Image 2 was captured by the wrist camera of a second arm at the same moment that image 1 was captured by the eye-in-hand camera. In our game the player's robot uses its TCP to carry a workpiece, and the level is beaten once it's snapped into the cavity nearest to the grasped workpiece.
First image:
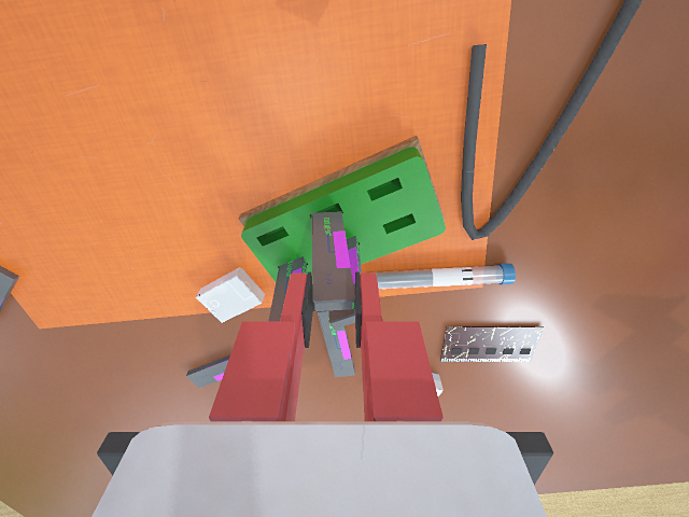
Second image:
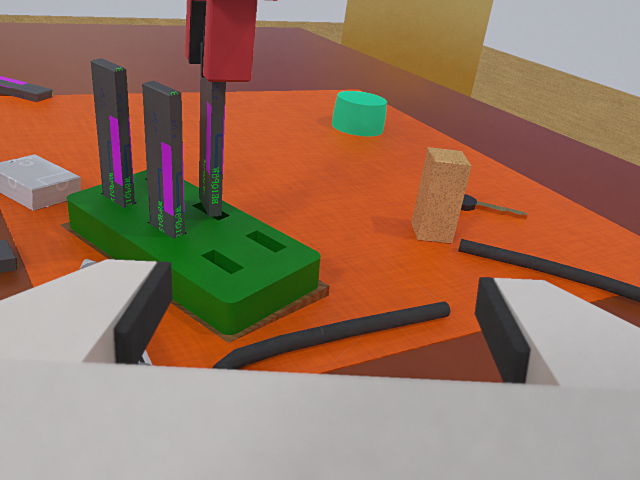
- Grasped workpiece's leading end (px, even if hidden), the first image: [326, 216]
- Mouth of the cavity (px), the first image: [326, 214]
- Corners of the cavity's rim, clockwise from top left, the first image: [309, 215], [338, 202], [343, 212], [314, 224]
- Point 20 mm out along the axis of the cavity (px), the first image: [325, 232]
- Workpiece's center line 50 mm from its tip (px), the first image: [331, 269]
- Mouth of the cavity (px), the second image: [210, 210]
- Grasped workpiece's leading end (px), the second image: [209, 207]
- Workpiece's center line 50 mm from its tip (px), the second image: [212, 106]
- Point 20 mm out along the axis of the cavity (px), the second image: [210, 171]
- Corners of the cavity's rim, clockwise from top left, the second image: [191, 205], [203, 200], [230, 215], [218, 220]
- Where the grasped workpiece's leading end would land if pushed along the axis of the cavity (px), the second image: [209, 210]
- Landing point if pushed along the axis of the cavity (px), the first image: [326, 214]
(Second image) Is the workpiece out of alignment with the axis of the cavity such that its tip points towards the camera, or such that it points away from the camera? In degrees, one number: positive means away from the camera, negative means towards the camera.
+3
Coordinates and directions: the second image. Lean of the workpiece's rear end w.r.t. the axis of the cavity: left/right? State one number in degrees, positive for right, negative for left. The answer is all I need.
+1
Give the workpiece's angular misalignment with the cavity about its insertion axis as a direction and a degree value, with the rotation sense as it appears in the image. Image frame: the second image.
clockwise 25 deg
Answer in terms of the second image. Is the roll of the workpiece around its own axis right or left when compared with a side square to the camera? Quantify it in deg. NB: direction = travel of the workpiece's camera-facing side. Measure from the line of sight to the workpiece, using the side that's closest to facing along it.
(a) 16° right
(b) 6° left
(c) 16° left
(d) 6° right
a
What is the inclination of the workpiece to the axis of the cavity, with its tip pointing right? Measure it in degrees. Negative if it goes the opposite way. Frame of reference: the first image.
-3
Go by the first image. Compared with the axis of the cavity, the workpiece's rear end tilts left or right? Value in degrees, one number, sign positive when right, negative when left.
+3
